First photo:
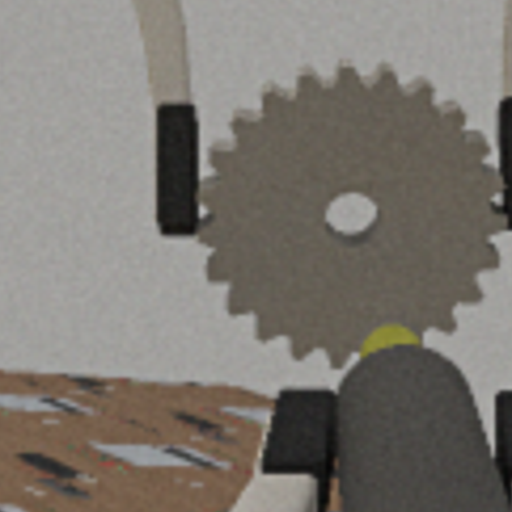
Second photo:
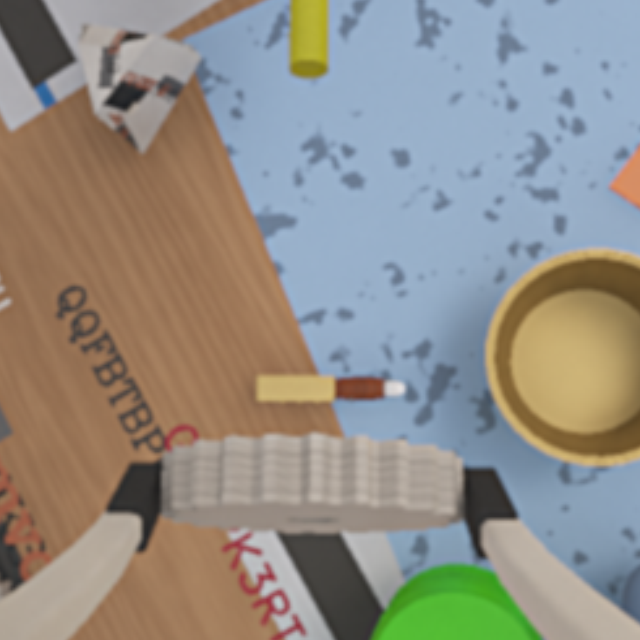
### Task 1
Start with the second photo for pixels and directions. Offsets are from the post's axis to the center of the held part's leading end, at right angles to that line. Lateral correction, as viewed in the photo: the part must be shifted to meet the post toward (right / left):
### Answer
Left
